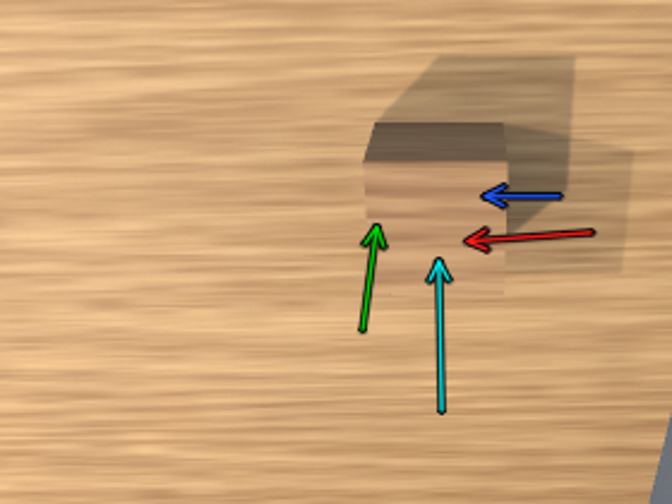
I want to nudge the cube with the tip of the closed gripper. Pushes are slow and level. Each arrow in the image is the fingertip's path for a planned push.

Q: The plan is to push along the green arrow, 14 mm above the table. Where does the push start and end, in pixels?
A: From [362, 330] to [376, 226]

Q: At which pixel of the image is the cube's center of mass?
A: [438, 206]

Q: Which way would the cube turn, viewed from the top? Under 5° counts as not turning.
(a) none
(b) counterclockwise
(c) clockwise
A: c
